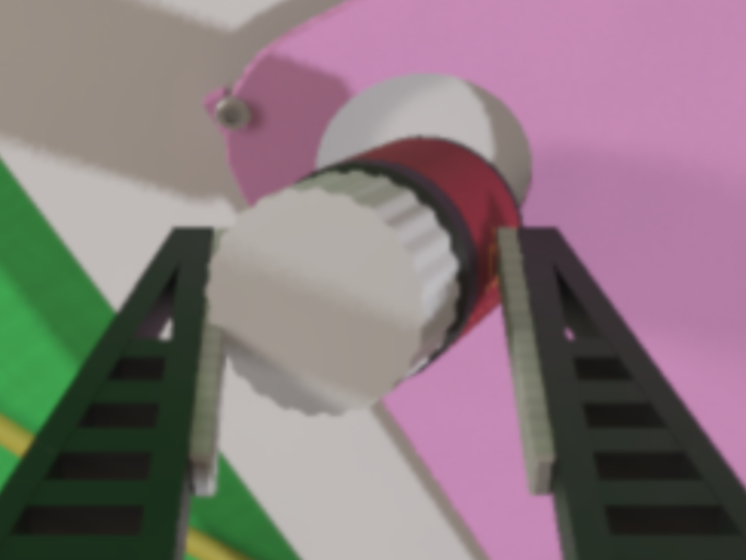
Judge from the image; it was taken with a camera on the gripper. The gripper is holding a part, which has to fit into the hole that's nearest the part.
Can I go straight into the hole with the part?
Not yet. Tilt the part's back end 17° to the right and 21° away from the viewer, pivoting on its leading end. Then slide it straight in.
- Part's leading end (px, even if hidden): (431, 232)
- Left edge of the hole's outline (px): (316, 176)
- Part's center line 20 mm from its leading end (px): (379, 263)
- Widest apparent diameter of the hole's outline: 216 px
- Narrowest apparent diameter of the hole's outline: 189 px
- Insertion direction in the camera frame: [0.03, -0.49, 0.87]
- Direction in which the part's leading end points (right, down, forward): [0.34, -0.15, 0.93]
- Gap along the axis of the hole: 0.0142 m
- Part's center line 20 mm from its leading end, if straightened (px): (436, 323)
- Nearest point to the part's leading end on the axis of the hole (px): (426, 227)
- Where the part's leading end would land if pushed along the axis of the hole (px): (428, 176)
